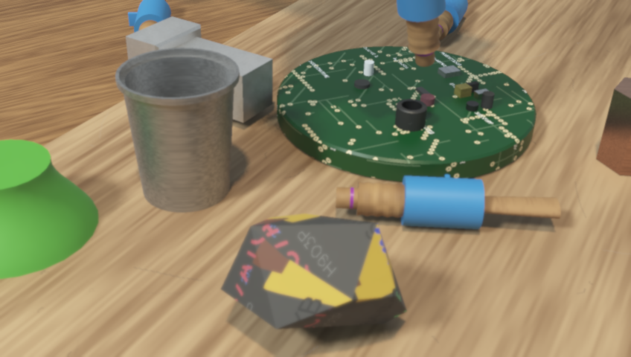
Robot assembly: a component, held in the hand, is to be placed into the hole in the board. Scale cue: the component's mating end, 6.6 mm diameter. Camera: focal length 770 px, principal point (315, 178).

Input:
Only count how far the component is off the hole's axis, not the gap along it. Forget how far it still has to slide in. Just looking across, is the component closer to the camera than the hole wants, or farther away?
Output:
closer
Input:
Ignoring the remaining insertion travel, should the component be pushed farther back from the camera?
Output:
Yes.
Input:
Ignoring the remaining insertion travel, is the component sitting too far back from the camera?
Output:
No.
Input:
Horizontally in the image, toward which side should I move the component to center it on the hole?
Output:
The left.
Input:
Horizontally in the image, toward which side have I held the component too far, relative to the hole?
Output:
The right.
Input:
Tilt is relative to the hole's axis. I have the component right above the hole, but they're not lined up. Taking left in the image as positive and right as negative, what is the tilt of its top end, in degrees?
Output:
9°
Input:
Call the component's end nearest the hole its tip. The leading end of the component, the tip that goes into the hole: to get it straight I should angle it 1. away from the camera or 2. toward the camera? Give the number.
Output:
2
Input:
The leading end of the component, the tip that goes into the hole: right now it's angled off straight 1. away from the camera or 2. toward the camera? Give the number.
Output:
1
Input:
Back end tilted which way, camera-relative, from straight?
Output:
Toward the camera.
